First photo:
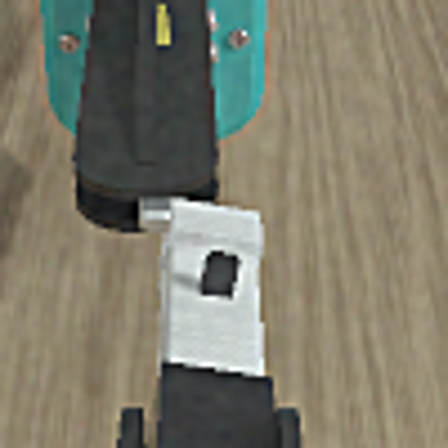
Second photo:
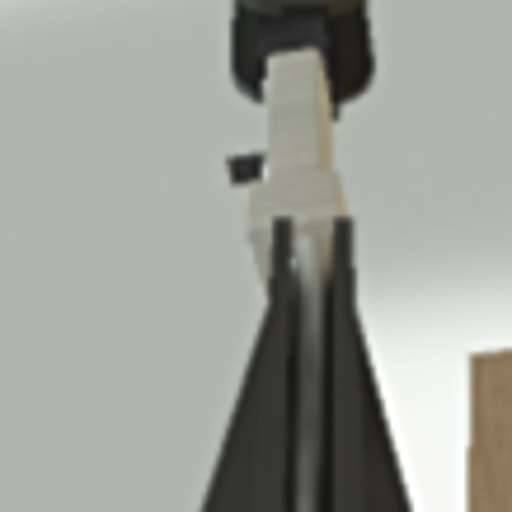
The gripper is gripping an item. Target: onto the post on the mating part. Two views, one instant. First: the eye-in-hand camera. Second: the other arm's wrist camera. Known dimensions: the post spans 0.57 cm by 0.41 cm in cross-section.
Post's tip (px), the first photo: (157, 224)
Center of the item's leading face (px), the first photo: (209, 238)
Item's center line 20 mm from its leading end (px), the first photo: (209, 310)
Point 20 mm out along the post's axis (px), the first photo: (157, 295)
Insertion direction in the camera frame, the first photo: [-0.05, -0.65, 0.76]
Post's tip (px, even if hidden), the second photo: (313, 250)
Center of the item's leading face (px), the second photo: (302, 266)
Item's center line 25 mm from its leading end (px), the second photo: (300, 149)
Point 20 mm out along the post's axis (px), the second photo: (315, 154)
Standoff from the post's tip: 6.8 mm
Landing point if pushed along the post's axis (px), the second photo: (301, 301)
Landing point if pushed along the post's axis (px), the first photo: (207, 216)
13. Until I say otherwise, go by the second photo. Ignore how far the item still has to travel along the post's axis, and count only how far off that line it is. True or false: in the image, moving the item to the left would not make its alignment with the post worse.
False
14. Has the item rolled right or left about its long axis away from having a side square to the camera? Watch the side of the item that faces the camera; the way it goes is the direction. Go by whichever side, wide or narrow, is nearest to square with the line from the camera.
Left
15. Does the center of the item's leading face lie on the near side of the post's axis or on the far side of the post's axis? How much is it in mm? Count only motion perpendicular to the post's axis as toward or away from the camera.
Far side, 7.7 mm
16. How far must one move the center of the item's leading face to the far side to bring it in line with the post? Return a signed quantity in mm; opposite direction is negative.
-7.7
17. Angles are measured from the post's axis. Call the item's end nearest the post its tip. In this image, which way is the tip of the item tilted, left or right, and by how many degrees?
Right, 2 degrees
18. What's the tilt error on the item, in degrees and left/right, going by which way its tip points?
2° right
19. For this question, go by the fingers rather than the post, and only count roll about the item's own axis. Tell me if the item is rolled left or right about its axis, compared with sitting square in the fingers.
Left
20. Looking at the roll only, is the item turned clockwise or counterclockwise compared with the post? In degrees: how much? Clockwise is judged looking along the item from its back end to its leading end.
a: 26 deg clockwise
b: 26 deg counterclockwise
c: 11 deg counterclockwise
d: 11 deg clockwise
d
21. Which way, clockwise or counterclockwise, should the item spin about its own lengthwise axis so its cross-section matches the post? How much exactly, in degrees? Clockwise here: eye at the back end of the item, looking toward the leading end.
Counterclockwise, 11 deg
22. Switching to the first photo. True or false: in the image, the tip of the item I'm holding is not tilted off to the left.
True
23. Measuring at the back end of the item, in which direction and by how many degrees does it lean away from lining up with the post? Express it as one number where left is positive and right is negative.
+2°
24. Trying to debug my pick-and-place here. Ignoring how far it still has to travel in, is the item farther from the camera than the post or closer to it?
Closer
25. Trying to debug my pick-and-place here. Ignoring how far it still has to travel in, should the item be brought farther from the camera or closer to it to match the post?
Farther
